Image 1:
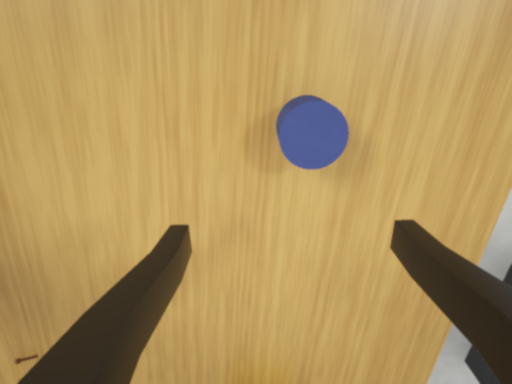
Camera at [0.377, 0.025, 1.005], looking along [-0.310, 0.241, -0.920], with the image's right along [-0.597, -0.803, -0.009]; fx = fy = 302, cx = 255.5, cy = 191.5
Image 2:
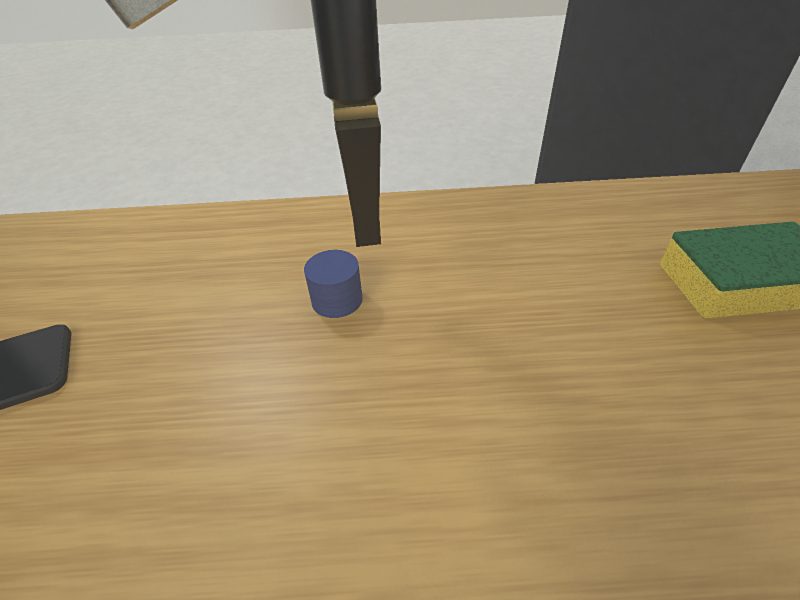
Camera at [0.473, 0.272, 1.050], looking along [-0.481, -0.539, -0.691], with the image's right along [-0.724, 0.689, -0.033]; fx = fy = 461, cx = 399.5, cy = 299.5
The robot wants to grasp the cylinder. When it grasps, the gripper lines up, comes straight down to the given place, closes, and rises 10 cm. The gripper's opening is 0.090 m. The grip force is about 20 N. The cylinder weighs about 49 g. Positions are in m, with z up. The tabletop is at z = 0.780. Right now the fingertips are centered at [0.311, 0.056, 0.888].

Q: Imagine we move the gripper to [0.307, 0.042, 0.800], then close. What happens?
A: A finger catches its edge, and pushes it aside.

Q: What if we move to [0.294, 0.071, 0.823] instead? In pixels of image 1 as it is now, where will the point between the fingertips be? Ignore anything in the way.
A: [277, 214]

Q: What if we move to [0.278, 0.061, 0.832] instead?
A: [304, 230]
